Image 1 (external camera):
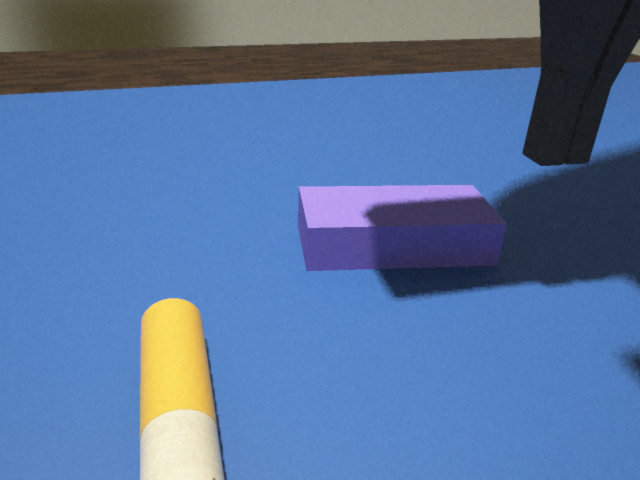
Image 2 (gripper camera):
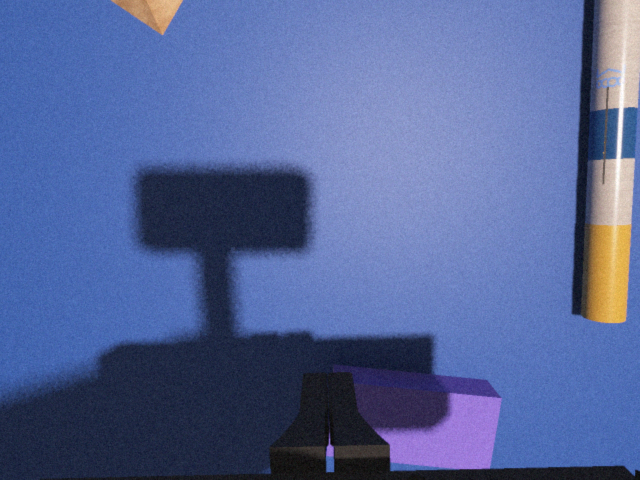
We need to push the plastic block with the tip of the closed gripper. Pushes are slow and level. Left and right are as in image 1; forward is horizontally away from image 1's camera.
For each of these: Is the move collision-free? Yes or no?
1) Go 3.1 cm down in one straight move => Yes
